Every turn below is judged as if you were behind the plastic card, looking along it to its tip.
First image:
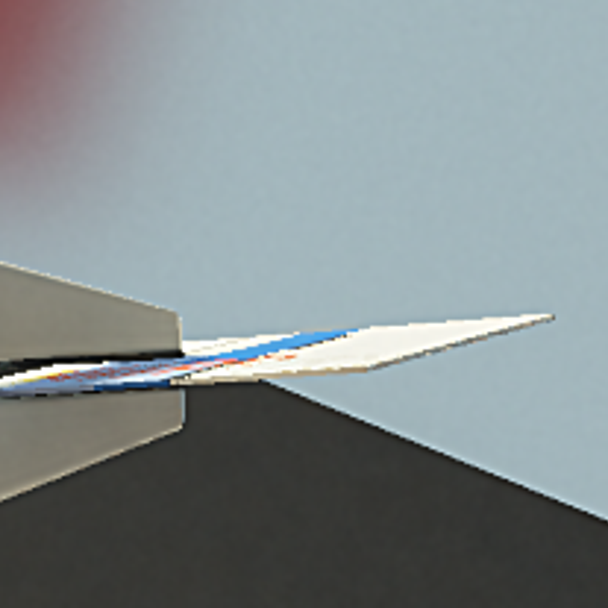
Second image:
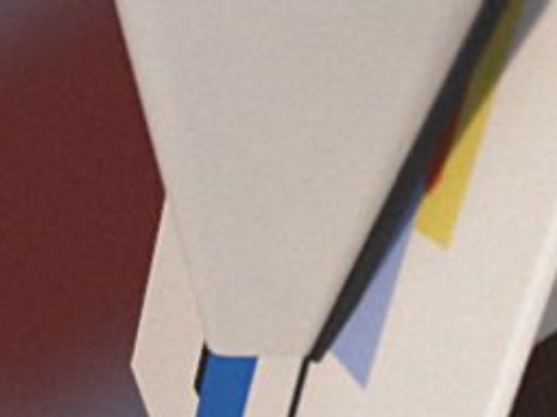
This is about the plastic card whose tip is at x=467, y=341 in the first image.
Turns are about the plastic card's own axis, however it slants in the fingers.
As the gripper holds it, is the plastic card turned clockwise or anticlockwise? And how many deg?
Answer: clockwise, 7 deg

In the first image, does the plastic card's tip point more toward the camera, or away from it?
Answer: toward

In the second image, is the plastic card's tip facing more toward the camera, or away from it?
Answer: away

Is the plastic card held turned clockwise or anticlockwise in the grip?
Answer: clockwise
